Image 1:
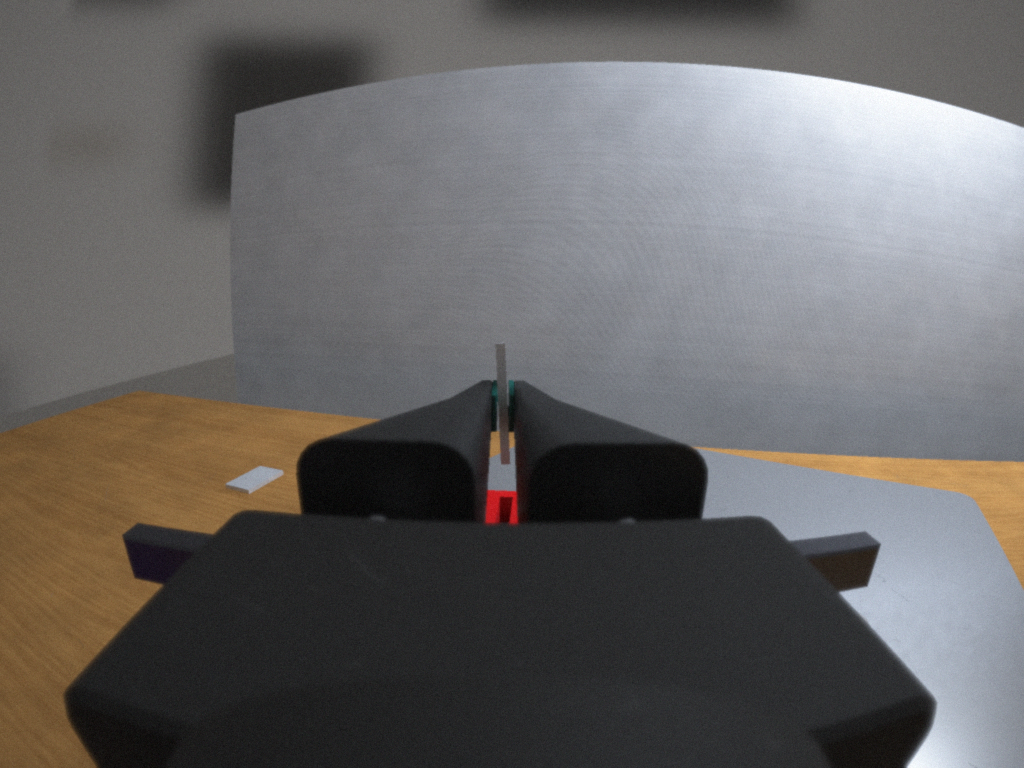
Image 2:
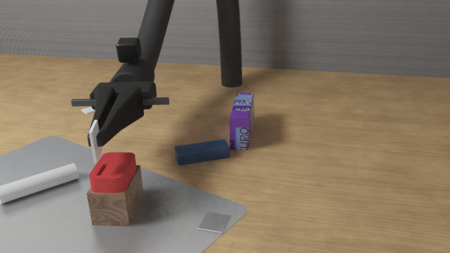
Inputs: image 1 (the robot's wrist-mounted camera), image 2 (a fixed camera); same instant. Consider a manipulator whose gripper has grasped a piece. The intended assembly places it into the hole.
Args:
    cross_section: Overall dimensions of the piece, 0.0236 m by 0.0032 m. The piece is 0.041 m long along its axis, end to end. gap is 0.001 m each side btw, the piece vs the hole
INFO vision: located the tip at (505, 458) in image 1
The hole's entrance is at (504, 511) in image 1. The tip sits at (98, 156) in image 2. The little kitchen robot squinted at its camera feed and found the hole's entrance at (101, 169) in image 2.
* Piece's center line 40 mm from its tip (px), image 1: (500, 346)
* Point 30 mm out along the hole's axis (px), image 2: (98, 146)
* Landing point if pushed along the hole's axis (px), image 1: (505, 506)
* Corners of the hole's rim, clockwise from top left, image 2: (103, 164), (107, 164), (100, 175), (95, 175)
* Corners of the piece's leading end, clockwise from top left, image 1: (501, 453), (509, 452), (510, 464), (500, 464)
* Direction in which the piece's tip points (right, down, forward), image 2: [-0.02, 0.82, 0.57]
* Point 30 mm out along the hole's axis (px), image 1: (505, 433)
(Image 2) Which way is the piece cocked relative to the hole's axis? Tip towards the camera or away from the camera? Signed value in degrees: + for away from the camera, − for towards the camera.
11
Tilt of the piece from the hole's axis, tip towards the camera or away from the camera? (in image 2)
Away
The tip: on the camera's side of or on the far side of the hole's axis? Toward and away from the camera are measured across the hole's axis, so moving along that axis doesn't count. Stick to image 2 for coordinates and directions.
Camera's side
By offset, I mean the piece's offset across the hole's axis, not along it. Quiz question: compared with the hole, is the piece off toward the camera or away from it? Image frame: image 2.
Toward it
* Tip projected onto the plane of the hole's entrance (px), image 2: (100, 171)
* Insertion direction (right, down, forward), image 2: [0.03, 0.91, 0.41]
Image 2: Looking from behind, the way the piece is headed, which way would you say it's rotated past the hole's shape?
Counterclockwise.
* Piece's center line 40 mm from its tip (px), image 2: (93, 126)
